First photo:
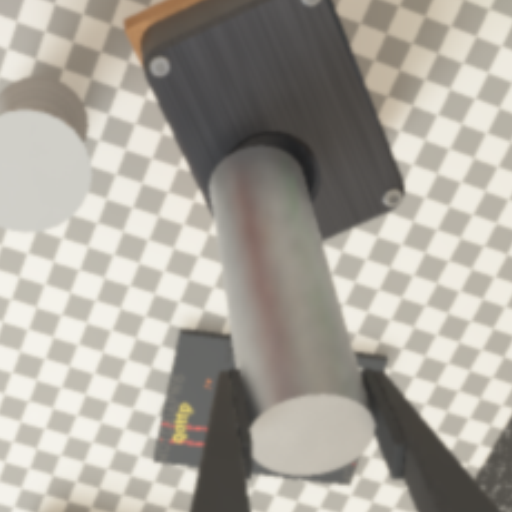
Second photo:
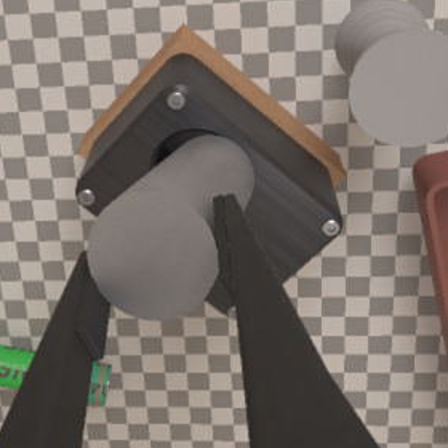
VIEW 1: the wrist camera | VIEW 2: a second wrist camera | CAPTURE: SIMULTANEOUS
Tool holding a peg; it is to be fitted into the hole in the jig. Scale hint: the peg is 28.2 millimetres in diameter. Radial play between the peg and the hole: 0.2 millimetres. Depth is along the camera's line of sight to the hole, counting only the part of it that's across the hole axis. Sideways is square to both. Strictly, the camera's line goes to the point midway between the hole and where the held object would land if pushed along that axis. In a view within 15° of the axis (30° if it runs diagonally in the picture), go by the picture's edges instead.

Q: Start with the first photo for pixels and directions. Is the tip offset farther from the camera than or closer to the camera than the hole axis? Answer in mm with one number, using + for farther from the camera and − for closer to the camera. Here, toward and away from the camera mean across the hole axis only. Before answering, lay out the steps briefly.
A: The first photo: tip at [256, 184], hole at [269, 180]
The second photo: tip at [210, 178], hole at [195, 171]
Let g be the gap along the axis, d the offset away from the first photo's camera, and s the offset to the right in the first photo
s ≈ -4.2 mm
In the first photo it looks -0.5 mm out along the axis: 0.38 g + 0.93 d + 0.02 s = -0.5
In the second photo it looks 1.5 mm out along the axis: 0.44 g - 0.53 d + 0.72 s = 1.5
Solving: g = 6.5 mm, d = -3.1 mm
Answer: -3.1

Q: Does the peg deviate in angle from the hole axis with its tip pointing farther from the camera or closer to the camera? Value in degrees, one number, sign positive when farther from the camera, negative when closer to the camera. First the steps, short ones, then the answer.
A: If it were straight, the peg would be seen about 22° from end-on
It's seen about 38° from end-on
Its rear end leans 38 - 22 = 16° farther from the camera, so its tip points closer to the camera
Answer: -16
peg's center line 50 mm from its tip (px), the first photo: [282, 303]
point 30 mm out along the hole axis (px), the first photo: [287, 217]
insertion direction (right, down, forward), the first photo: [-0.05, -0.34, 0.94]
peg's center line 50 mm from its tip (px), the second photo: [184, 212]
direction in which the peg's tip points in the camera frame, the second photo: [0.21, -0.10, 0.97]
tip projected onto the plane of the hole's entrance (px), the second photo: [211, 169]
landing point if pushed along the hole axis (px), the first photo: [253, 177]
